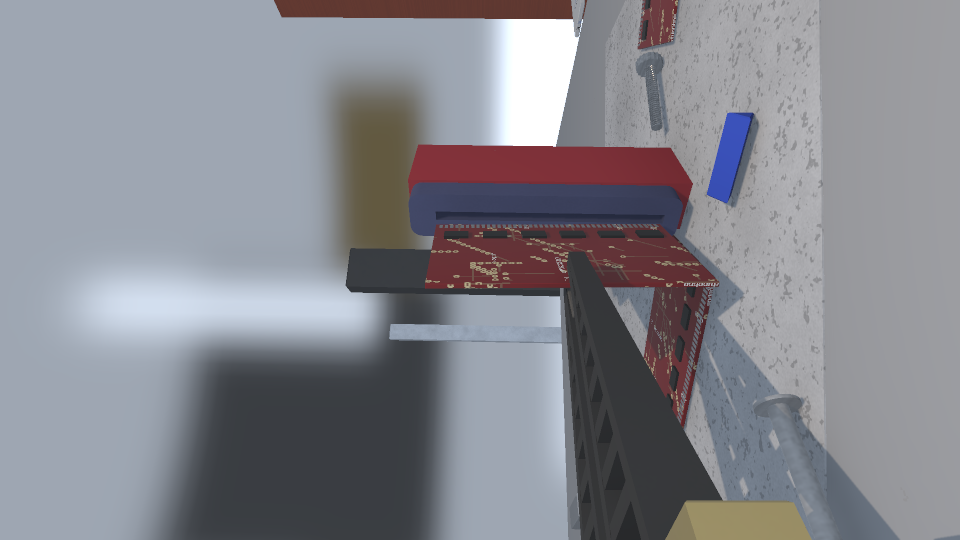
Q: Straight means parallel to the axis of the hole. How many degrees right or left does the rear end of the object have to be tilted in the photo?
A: 5° left.

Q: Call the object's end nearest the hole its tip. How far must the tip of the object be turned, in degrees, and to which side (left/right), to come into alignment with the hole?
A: 5 degrees, right

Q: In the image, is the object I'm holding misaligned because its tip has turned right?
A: No

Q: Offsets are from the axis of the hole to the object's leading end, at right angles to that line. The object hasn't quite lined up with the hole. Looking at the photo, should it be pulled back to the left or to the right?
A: It should be pulled back to the right.

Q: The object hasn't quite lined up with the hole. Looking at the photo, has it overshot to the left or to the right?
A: It has overshot to the left.

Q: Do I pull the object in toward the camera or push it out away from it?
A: Pull it in toward the camera, 1.8 mm.

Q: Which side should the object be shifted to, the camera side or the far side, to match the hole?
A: The camera side, 1.8 mm.

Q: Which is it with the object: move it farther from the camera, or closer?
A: Move it closer to the camera, 1.8 mm.

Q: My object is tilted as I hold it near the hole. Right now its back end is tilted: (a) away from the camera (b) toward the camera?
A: b

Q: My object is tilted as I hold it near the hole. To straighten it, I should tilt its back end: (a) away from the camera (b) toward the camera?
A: a
